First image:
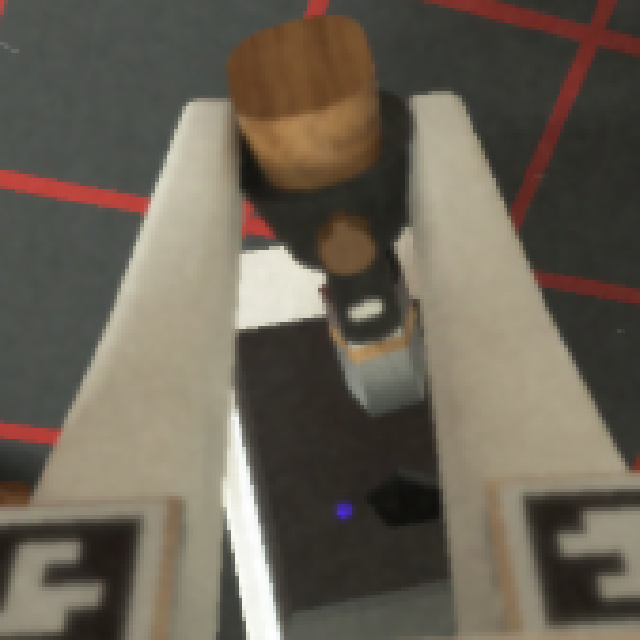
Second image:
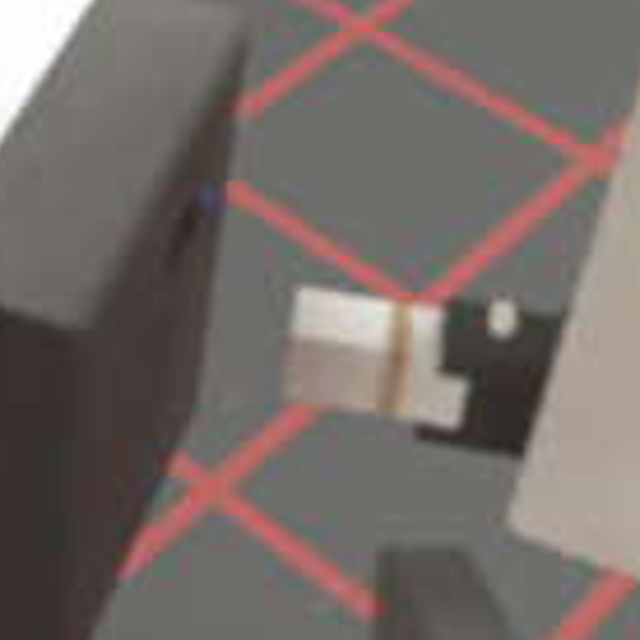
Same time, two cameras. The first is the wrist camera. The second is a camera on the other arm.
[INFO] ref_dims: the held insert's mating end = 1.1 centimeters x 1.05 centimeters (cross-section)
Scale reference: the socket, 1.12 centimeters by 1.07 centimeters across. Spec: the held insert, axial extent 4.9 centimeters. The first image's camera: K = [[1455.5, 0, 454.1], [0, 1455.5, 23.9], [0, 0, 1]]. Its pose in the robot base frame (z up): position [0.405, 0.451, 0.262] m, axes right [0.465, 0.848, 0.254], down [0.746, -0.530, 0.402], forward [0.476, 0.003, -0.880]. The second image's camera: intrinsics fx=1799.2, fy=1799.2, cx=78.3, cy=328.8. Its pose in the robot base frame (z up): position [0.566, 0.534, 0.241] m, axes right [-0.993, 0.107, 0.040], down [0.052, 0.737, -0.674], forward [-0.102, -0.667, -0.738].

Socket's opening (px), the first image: [407, 497]
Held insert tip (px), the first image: [391, 387]
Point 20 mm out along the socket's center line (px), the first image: [402, 374]
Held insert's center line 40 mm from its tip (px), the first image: [318, 132]
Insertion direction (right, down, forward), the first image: [0.02, 0.91, 0.42]
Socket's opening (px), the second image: [177, 254]
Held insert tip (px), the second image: [286, 344]
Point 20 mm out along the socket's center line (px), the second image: [378, 315]
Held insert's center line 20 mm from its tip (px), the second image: [490, 380]
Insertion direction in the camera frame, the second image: [-0.93, -0.29, 0.22]
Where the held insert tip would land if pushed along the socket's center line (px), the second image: [171, 308]
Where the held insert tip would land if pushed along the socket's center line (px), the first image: [395, 458]
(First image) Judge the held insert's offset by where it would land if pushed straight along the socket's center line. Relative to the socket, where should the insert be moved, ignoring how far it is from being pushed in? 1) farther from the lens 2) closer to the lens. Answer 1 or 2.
2
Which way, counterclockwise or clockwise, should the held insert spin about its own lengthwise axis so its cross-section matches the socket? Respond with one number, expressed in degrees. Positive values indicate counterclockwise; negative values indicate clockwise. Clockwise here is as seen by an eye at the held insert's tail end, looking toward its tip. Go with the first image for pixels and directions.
4
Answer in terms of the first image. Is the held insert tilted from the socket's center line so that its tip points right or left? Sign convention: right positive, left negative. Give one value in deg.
10
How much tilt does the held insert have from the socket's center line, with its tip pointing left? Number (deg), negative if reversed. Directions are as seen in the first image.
-10
